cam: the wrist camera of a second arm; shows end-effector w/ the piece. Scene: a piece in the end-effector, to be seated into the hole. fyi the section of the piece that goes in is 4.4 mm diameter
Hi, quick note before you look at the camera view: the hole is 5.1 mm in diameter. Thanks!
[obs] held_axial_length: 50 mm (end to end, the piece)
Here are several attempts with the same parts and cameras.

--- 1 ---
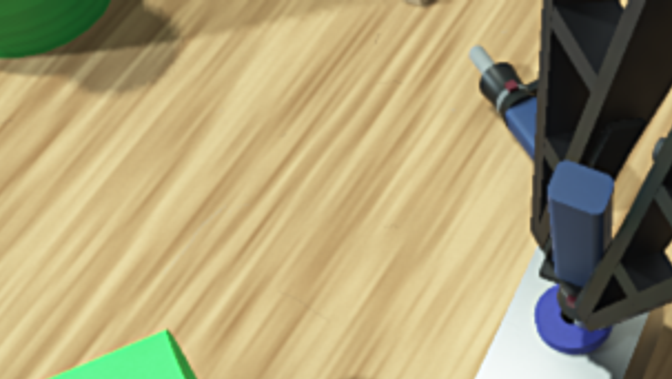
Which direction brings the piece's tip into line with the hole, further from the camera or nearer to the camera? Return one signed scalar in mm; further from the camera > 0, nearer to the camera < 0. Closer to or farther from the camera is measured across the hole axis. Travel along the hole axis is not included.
2
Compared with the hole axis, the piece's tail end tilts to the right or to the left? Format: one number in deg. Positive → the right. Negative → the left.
3
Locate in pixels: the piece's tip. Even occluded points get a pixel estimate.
[584, 319]
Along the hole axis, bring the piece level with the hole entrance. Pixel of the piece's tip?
[584, 320]

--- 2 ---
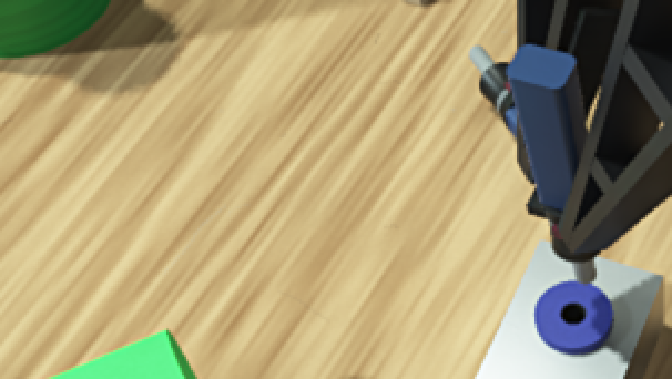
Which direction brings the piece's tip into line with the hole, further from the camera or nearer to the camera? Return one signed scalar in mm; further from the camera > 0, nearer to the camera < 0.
-2
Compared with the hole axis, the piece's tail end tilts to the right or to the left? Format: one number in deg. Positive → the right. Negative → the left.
-2
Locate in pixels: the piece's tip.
[586, 275]
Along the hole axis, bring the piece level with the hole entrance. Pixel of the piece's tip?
[590, 305]

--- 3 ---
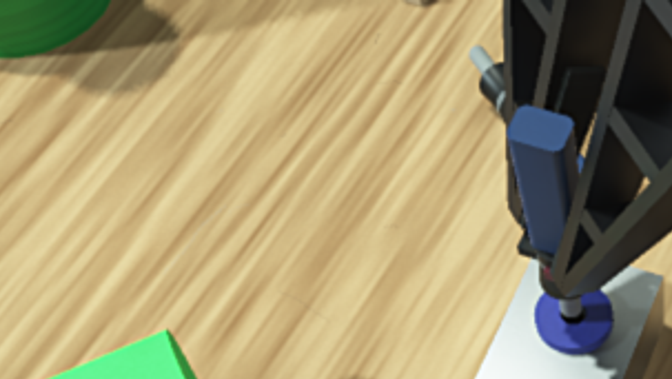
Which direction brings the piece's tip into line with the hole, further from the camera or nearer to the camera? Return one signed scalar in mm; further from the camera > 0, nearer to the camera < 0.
0
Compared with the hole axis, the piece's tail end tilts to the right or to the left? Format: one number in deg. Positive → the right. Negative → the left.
0
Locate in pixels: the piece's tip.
[571, 308]
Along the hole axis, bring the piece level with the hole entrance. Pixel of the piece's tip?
[572, 314]
